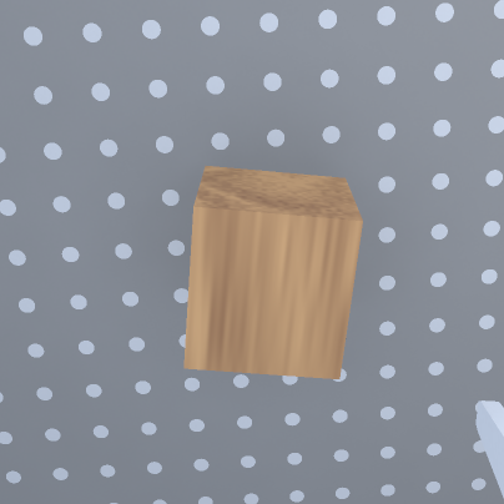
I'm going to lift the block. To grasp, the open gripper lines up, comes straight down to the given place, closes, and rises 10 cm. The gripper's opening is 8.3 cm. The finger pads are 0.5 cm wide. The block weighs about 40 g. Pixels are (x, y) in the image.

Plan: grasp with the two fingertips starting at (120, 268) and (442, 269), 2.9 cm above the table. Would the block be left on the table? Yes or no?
No
